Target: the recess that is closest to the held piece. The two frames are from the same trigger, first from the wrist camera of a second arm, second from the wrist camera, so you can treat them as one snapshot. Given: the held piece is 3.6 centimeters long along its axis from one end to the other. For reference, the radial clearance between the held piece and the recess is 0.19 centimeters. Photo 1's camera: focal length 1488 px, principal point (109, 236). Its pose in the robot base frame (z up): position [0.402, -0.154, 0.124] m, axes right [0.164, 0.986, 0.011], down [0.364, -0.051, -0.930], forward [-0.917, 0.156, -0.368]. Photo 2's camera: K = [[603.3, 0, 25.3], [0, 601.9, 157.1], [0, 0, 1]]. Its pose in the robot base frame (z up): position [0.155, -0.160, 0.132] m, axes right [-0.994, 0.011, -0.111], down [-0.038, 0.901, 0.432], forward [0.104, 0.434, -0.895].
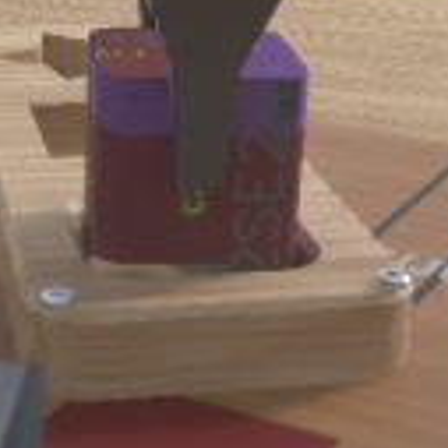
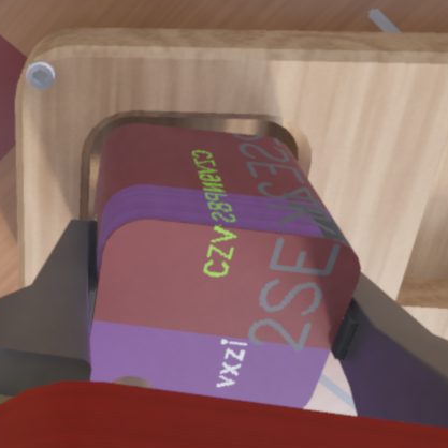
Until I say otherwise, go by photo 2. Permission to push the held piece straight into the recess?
No. Roll the held piece 4° counterclockwise, as seen from its back end. Then guide it straight in.
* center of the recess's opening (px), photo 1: (188, 229)
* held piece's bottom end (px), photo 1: (185, 228)
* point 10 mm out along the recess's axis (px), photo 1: (189, 181)
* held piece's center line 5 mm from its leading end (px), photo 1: (186, 204)
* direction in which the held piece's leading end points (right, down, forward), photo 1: [-0.03, 0.93, 0.36]
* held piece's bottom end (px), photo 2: (184, 210)
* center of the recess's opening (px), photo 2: (187, 212)
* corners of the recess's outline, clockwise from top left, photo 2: (92, 118), (309, 125), (273, 297), (85, 285)
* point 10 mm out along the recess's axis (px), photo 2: (193, 238)
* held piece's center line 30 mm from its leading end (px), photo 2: (206, 304)
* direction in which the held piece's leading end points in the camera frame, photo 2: [0.11, -0.45, 0.89]
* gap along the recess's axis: 0.6 mm
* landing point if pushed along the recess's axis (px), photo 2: (183, 209)
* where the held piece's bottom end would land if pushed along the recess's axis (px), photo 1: (185, 230)

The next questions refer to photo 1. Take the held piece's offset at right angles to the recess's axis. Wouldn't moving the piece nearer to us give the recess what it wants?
No
